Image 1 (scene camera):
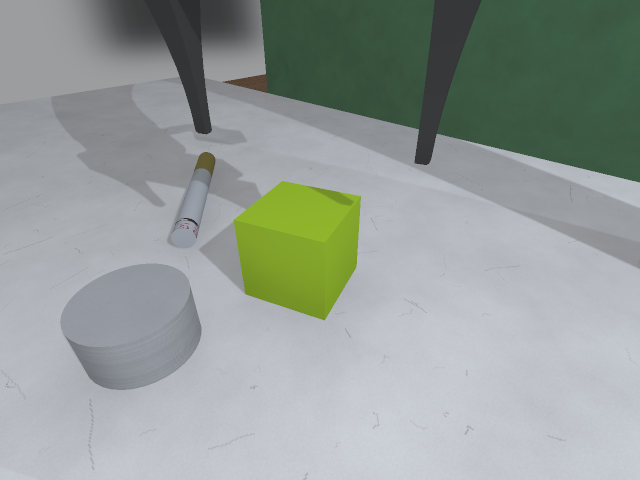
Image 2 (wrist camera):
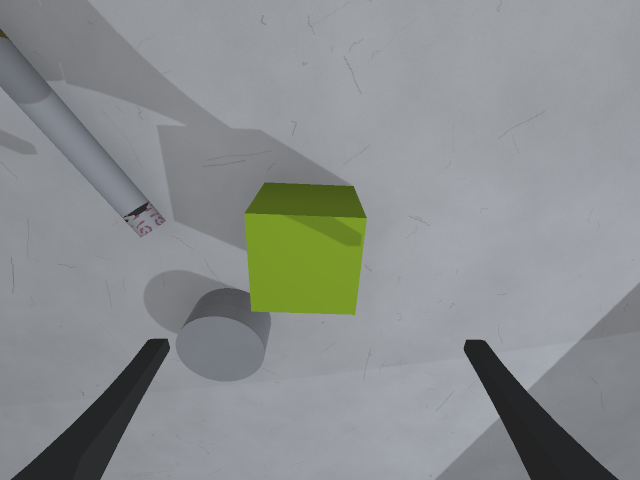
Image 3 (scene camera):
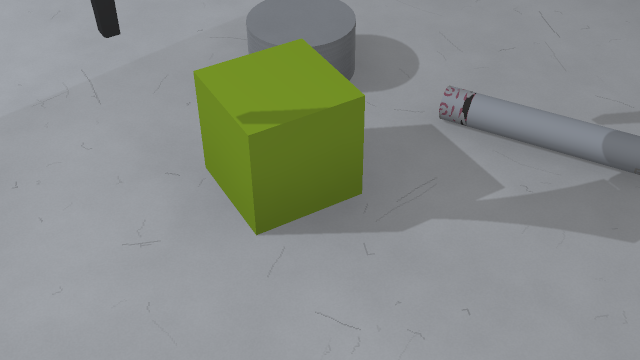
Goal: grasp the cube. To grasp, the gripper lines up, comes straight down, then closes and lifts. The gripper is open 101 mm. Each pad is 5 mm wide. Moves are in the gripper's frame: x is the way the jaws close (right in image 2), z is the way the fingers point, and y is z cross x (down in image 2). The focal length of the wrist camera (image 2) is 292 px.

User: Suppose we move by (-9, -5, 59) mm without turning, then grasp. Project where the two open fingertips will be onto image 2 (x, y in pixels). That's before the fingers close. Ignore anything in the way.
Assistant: (203, 249) and (398, 250)

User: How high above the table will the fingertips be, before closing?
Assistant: 27 mm

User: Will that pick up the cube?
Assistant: Yes.

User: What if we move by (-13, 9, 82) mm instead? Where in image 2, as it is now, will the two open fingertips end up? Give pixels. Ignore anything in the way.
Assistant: (213, 252) and (379, 253)

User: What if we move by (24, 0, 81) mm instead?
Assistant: (273, 240) and (443, 241)
